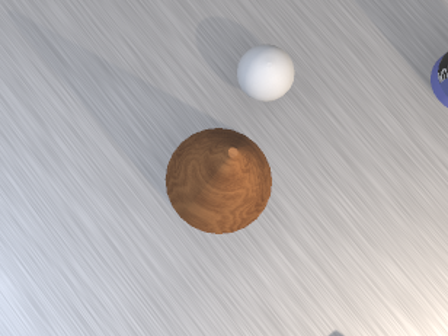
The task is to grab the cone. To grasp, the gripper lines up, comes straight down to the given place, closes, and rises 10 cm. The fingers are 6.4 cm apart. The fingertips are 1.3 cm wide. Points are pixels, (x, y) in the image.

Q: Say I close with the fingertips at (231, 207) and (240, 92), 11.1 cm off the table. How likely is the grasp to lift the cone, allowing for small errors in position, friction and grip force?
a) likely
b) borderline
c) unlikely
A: a
